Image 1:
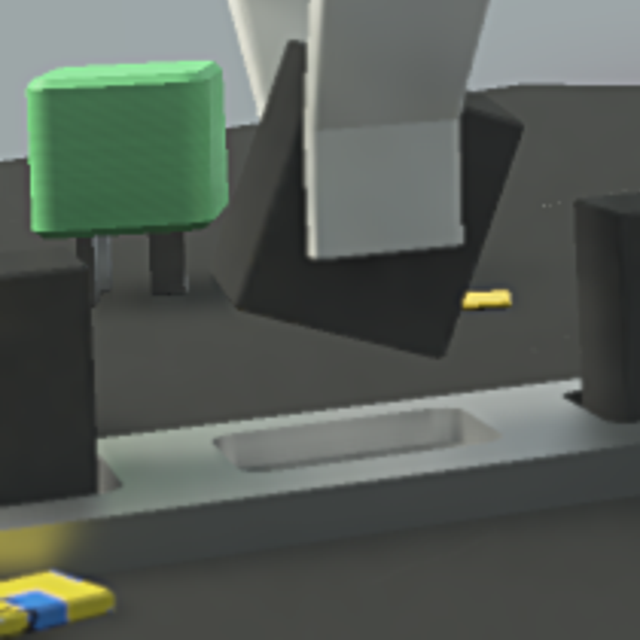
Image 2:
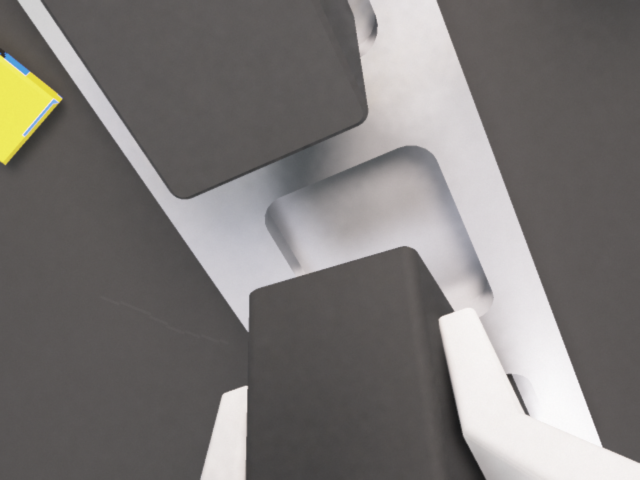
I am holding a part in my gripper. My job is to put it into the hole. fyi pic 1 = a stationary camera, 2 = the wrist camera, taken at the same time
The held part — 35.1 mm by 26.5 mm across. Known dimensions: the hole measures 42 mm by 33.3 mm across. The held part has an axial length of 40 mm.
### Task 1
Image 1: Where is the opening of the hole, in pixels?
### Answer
(356, 438)

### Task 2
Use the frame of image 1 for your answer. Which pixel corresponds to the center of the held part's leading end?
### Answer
(324, 315)

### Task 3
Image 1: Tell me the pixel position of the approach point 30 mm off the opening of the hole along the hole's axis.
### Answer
(348, 254)

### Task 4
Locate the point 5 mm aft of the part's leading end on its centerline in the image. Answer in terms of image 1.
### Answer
(335, 285)

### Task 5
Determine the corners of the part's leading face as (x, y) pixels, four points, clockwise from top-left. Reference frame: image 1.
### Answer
(210, 271), (406, 320), (441, 360), (236, 310)

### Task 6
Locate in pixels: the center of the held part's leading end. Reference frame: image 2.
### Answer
(369, 318)

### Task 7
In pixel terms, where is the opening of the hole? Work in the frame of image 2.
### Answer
(383, 261)

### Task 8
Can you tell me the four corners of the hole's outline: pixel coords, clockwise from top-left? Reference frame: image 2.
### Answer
(254, 208), (426, 135), (500, 310), (348, 363)

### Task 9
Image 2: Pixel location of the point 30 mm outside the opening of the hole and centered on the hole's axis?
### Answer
(398, 373)

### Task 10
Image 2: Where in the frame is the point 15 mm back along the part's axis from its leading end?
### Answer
(378, 406)

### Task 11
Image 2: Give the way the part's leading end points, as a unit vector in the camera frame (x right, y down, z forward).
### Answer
[-0.04, -0.81, 0.59]

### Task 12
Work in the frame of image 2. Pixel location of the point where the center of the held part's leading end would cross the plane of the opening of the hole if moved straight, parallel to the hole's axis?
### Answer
(362, 247)

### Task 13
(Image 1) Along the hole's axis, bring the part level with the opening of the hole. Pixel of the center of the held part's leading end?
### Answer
(330, 444)

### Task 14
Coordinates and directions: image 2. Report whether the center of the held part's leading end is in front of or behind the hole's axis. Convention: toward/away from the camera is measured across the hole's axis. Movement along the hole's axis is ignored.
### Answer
In front

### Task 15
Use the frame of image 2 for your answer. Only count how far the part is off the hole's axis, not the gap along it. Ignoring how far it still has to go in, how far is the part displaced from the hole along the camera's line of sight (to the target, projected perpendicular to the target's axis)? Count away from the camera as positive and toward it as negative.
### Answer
-3.8 mm

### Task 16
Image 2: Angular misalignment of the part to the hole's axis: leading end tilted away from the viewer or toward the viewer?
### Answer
Toward

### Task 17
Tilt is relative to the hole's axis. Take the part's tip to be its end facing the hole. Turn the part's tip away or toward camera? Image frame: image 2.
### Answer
away

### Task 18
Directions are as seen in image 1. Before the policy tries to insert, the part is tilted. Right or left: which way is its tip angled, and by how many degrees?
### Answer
Left, 21.1 degrees

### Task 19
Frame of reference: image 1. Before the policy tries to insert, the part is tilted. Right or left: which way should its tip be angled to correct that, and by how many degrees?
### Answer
Right, 21.1 degrees
